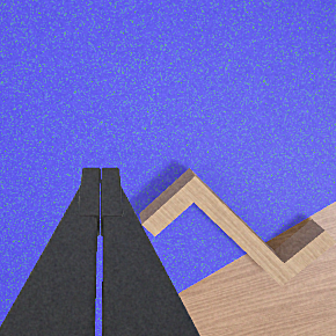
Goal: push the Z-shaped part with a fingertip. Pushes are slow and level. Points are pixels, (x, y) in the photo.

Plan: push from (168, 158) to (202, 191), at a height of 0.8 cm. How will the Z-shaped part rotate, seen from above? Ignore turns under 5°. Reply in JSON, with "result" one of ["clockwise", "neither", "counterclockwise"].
{"result": "neither"}
